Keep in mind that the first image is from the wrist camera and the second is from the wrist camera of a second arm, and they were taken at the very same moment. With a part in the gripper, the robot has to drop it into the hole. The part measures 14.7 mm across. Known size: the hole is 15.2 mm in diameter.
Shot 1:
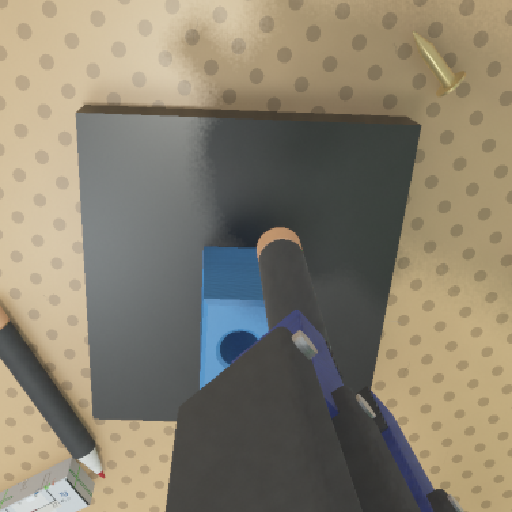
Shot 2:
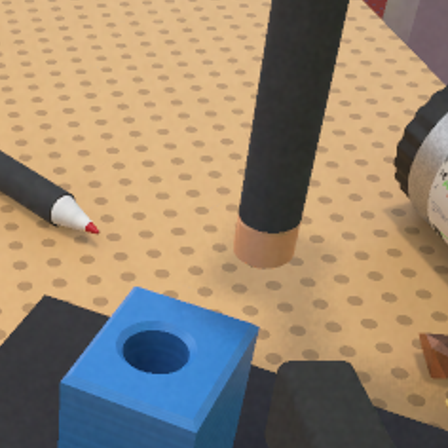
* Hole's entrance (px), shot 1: (240, 351)
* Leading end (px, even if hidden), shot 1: (278, 247)
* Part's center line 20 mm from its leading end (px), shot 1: (283, 272)
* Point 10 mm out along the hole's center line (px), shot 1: (241, 363)
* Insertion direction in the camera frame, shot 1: [0.01, -0.51, 0.86]
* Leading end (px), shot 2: (262, 252)
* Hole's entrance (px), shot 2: (156, 346)
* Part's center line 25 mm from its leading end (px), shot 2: (279, 164)
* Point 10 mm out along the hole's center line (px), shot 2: (160, 312)
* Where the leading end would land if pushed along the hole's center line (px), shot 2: (260, 263)
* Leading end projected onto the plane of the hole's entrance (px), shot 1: (277, 244)
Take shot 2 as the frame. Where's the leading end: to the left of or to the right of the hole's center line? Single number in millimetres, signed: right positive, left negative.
20.5
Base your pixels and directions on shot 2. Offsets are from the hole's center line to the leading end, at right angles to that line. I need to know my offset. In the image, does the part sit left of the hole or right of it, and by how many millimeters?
Right of it, 20.5 mm
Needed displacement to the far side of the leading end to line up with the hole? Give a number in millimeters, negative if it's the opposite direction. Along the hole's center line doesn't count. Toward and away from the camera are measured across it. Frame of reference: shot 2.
-37.2
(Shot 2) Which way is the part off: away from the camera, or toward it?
away
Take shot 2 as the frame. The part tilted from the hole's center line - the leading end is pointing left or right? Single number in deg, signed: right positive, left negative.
1
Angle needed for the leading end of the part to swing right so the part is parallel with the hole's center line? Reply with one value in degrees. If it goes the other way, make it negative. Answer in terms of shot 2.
-1
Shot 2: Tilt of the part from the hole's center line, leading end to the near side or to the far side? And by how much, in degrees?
3° to the far side
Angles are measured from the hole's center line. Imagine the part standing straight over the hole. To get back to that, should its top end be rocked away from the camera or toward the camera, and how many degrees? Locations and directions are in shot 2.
Away from the camera, 3 degrees.
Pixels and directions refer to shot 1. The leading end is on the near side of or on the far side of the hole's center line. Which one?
Near side
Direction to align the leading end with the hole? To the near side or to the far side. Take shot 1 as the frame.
Far side
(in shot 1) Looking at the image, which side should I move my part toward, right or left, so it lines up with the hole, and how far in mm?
Left, 19.6 mm
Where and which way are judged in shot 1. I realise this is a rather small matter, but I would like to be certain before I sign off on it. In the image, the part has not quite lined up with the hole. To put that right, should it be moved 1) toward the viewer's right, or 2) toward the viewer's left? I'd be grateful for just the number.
2
